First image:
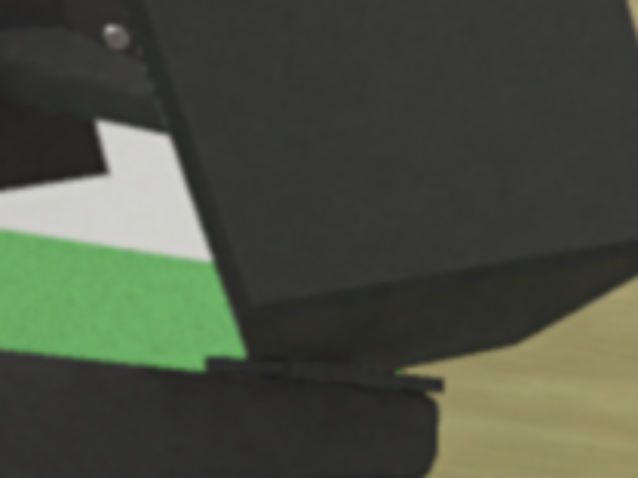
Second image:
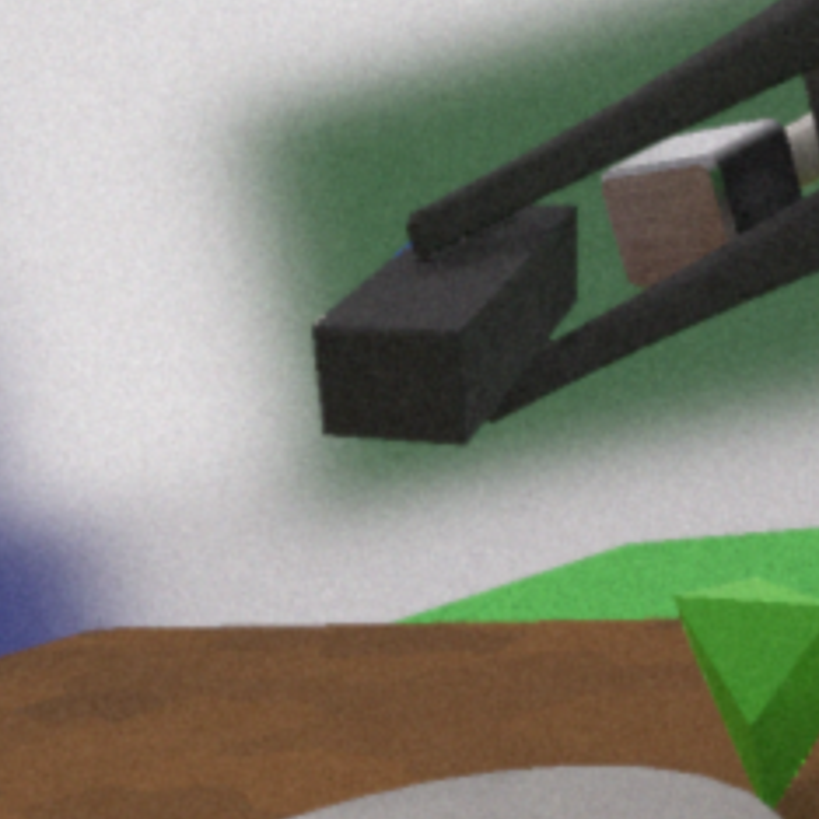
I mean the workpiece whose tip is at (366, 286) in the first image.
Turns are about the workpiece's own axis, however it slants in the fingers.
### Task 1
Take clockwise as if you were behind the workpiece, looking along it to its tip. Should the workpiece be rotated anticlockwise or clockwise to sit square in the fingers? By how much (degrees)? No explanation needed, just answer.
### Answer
17 deg clockwise

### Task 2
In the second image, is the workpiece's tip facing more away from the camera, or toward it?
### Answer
toward

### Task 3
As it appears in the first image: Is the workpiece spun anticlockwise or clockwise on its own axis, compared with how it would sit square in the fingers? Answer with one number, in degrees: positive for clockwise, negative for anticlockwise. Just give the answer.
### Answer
-17

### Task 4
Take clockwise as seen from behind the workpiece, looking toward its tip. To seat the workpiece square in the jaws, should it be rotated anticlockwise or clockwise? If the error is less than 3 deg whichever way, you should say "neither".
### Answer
clockwise

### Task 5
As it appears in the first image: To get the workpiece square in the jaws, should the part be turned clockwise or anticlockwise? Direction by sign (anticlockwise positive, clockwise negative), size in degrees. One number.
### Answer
-17
